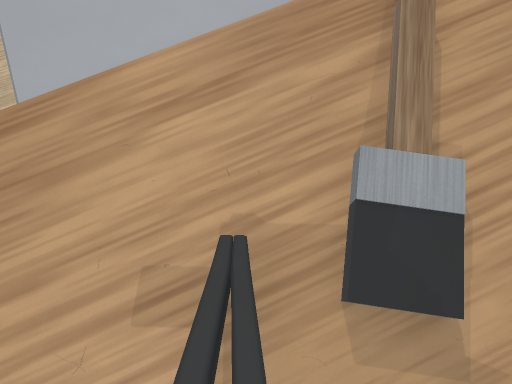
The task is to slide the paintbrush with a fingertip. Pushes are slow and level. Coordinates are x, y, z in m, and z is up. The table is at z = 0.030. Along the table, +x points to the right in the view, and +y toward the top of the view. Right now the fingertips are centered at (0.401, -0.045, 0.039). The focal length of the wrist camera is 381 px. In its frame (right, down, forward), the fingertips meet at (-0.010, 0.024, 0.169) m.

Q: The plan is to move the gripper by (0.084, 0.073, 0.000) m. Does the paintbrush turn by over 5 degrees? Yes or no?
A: Yes

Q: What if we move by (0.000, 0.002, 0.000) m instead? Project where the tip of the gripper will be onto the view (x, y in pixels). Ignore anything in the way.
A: (233, 242)
